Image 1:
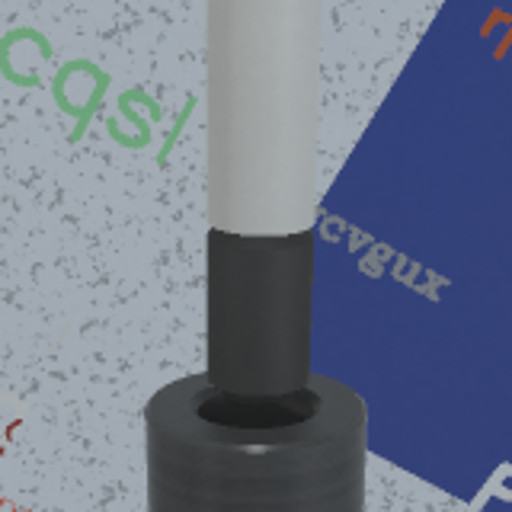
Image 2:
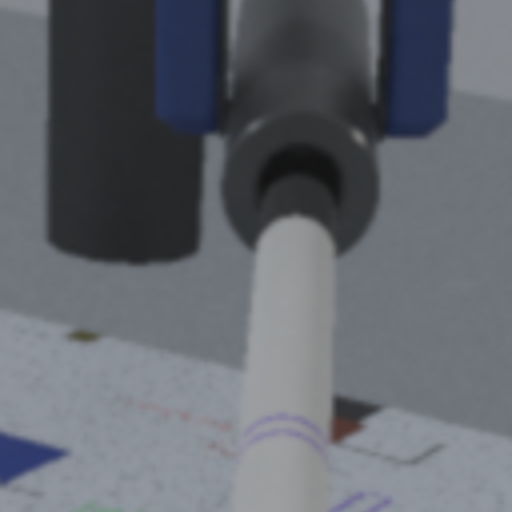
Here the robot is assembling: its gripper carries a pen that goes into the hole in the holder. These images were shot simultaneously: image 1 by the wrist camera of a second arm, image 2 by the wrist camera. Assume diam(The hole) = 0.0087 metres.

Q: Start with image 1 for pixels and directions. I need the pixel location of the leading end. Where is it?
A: (257,390)

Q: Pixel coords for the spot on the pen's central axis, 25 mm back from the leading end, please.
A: (264,34)

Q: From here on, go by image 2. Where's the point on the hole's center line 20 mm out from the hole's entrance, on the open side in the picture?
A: (299,266)

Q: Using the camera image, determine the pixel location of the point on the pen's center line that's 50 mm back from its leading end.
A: (285,424)

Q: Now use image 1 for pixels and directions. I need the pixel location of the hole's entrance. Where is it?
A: (255,403)

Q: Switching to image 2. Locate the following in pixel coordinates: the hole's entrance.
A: (300,191)

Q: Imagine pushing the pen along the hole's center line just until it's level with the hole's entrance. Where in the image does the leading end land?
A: (298,207)

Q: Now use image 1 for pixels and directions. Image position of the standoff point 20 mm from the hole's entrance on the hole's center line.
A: (255,123)

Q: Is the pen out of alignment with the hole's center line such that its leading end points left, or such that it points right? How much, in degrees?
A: left, 1°

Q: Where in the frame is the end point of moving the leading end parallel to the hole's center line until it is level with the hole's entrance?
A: (257,395)

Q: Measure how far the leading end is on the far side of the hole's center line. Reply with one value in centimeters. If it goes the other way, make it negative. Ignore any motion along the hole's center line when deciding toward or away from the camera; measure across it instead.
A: 0.17

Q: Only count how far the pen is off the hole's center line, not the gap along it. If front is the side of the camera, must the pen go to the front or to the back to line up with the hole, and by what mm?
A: To the front, 1.7 mm.

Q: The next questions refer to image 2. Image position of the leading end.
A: (298,208)
